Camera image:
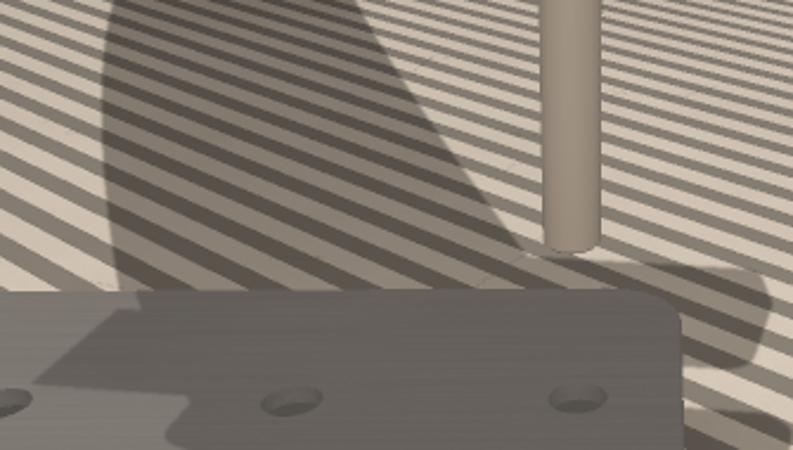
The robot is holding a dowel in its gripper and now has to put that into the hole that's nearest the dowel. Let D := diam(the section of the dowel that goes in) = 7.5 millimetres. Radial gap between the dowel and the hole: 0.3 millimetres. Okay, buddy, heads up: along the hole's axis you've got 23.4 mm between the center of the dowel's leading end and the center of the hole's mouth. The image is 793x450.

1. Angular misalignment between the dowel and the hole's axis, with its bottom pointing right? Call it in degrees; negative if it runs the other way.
-1

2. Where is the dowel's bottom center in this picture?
[572, 242]

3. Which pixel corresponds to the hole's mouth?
[577, 397]

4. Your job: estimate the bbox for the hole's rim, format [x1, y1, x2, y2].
[547, 383, 607, 413]

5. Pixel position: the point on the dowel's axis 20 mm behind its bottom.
[570, 97]

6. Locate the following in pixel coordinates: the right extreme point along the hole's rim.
[607, 396]

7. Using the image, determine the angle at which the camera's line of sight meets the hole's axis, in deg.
59°

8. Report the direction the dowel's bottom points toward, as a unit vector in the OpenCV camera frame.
[-0.05, 0.89, 0.45]

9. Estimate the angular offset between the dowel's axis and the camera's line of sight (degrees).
63°

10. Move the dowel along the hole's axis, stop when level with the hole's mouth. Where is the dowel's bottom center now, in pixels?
[577, 398]

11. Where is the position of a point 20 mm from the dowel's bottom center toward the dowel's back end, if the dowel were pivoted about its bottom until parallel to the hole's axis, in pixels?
[566, 94]
